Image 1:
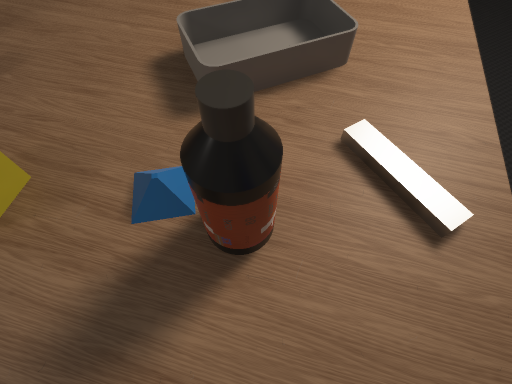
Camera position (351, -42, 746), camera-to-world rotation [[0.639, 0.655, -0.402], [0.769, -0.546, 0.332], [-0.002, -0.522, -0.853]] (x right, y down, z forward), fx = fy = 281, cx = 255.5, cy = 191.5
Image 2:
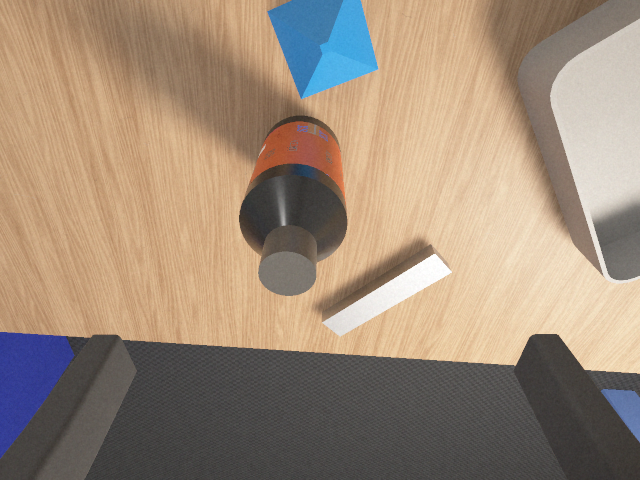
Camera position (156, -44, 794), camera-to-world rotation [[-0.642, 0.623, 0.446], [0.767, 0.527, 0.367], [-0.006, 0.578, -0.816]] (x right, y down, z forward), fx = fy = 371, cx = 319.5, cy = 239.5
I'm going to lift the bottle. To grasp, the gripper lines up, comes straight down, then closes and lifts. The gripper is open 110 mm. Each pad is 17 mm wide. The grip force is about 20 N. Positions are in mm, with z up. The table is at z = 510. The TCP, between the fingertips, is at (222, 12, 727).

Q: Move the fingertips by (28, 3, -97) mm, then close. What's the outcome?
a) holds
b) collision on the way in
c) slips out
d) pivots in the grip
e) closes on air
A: a

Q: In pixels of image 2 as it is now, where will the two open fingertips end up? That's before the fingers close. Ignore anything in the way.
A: (189, 231) and (396, 231)

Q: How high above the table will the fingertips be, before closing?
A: 121 mm

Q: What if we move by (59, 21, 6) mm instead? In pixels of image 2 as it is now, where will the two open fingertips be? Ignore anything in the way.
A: (109, 473) and (415, 474)

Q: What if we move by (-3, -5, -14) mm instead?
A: (136, 304) and (499, 303)

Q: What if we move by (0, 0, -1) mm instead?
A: (130, 352) and (518, 352)

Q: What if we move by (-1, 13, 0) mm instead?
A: (173, 372) and (549, 372)

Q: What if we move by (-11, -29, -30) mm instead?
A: (96, 216) and (457, 214)

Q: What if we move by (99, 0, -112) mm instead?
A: (139, 285) and (309, 284)

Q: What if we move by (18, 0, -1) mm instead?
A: (106, 379) and (466, 380)

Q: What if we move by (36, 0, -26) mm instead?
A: (119, 344) and (408, 344)
